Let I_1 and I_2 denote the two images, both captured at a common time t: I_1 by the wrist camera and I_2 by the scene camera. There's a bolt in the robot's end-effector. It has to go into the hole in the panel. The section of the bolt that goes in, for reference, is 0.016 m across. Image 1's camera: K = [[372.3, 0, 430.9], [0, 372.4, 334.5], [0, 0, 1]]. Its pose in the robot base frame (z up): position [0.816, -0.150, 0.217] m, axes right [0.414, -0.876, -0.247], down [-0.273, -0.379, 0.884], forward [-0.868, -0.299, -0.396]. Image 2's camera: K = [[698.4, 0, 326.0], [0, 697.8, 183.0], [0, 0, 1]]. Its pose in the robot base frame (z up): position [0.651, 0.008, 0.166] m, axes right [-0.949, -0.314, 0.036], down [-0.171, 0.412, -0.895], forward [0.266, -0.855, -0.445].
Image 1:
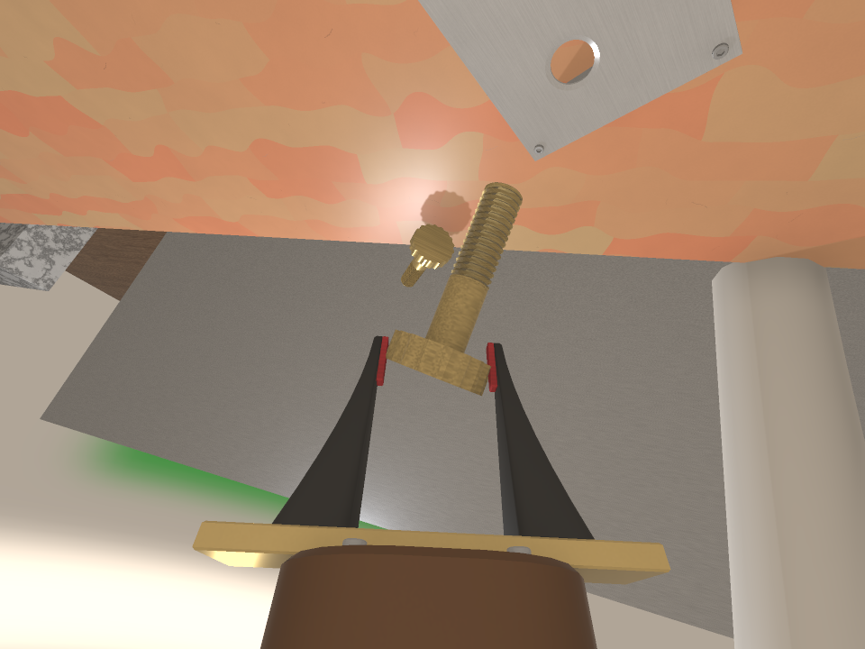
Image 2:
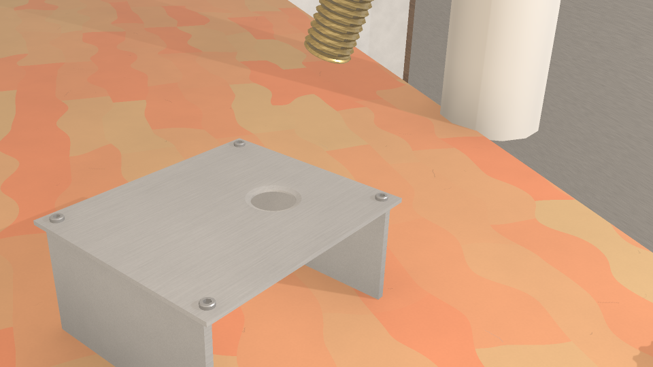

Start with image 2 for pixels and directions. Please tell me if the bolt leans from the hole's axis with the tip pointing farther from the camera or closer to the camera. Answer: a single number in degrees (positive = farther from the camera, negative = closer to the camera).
6
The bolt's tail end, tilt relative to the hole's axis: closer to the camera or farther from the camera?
closer
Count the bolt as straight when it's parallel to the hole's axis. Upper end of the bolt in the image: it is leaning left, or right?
right
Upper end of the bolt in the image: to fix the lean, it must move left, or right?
left
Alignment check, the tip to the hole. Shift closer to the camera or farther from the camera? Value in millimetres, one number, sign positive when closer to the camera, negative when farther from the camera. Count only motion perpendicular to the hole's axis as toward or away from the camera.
-13.5
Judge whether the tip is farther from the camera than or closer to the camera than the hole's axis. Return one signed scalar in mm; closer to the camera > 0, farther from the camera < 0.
13.5
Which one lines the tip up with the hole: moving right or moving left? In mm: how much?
left, 17.1 mm
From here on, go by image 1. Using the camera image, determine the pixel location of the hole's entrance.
(571, 64)
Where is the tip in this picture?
(503, 193)
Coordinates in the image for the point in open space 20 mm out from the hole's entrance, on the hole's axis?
(566, 95)
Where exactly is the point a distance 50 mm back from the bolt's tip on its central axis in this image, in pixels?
(457, 312)
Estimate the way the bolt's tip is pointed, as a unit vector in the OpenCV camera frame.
[0.36, -0.93, 0.10]
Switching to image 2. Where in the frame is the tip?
(326, 52)
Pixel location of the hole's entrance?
(273, 197)
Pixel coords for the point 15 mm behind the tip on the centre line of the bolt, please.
(343, 8)
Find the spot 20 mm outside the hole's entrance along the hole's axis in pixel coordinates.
(273, 148)
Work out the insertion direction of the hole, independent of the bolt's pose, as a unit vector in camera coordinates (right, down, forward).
[-0.04, 0.89, 0.44]
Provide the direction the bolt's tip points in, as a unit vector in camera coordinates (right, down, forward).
[-0.34, 0.79, 0.50]
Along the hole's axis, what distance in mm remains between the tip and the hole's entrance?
59.3 mm
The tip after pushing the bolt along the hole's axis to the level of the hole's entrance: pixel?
(320, 216)
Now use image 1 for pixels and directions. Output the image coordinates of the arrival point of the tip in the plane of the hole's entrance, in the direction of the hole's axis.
(526, 96)
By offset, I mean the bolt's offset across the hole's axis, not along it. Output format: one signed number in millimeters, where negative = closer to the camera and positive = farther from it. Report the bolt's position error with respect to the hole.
14.6
